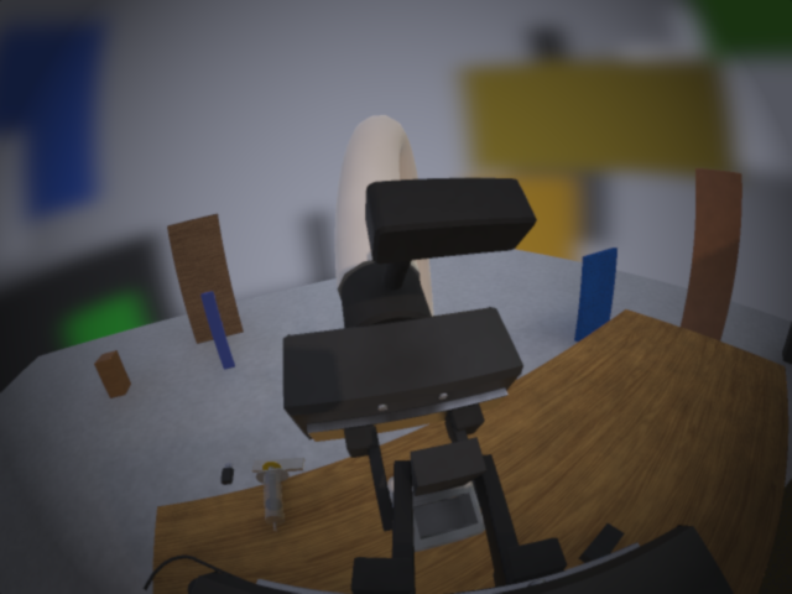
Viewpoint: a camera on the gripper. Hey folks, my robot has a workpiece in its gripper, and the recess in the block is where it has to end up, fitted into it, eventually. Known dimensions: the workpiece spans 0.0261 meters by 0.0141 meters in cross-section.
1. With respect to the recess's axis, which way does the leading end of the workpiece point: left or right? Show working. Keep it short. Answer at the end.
Leading end at (436, 478)
30 mm back along its center line: (443, 469)
If it were straight, that would be at (447, 468)
The difference has a component of 4.8 px left
At about 2.31 px/mm, that's 4.8 / 2.31 = 2.1 mm
Its back end leans asin(2.1 / 30) = 4° that way, so its leading end points right
Answer: Right
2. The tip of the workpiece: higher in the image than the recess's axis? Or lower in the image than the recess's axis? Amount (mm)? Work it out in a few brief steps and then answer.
Leading end at (436, 478), recess at (445, 515)
Gap along the axis ≈ 1.0 mm
Pushed straight in, it lands at (436, 479)
Its miss has a component of 37.3 px up in the image
Scale that way ≈ 1.83 px/mm
Offset = 37.3 / 1.83 = 20.4 mm
Answer: Higher, 20.4 mm
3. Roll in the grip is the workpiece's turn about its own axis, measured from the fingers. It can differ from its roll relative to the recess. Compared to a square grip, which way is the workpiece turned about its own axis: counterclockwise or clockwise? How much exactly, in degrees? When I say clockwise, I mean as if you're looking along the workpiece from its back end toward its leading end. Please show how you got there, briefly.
Across its leading end, its midline runs from (434, 466) to (439, 491)
Square in the fingers, that would run from (436, 466) to (437, 491)
So it's rolled about 9° counterclockwise
Answer: Counterclockwise, 9°
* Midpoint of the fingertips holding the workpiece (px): (443, 468)
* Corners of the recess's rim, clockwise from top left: (412, 506), (469, 492), (478, 523), (420, 539)
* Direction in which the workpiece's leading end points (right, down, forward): [0.03, 0.66, 0.75]
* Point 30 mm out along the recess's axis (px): (459, 513)
